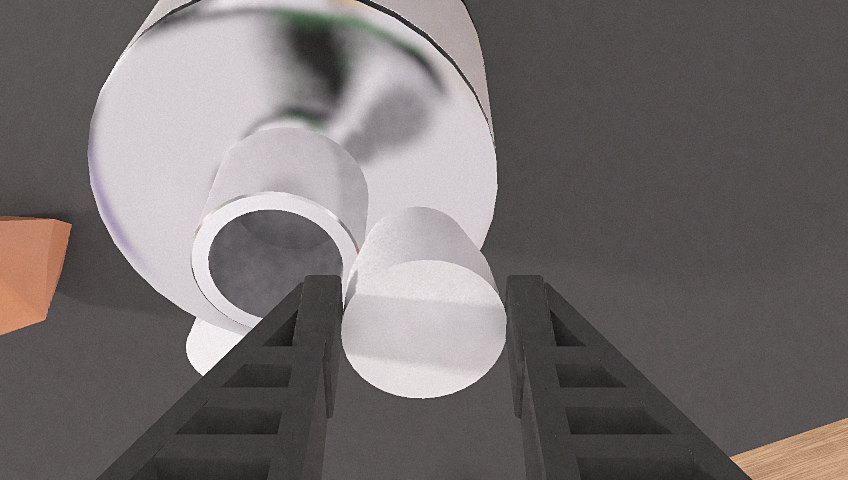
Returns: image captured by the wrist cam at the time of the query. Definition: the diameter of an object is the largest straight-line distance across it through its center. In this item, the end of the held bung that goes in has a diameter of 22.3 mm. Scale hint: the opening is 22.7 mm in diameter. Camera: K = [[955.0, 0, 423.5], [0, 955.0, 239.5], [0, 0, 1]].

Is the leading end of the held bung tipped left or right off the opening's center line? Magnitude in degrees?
Left, 2.8°
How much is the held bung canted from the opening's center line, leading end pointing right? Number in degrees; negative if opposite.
-2.8
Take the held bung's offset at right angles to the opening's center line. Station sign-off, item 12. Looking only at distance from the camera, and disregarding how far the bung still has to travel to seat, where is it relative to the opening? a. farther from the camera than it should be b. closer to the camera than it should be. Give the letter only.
b
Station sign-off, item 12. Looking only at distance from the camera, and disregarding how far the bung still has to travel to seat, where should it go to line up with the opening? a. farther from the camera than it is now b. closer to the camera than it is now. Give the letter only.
a
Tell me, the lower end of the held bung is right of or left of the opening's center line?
Right
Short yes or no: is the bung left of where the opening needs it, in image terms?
No
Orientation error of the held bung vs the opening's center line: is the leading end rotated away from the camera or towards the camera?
Away
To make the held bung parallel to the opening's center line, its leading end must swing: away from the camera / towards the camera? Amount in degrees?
Towards, 4.7°
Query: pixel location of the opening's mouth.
[275, 267]
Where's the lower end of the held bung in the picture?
[416, 253]
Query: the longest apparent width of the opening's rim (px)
136 px
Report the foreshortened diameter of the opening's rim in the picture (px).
109 px
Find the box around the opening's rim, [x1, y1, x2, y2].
[208, 209, 343, 320]
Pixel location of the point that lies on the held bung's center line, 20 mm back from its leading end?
[423, 322]
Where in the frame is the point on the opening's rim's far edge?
[271, 319]
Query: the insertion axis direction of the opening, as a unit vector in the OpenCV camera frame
[0.00, -0.55, 0.84]
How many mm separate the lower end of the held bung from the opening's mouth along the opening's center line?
3 mm
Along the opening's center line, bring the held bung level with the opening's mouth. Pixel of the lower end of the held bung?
[416, 242]
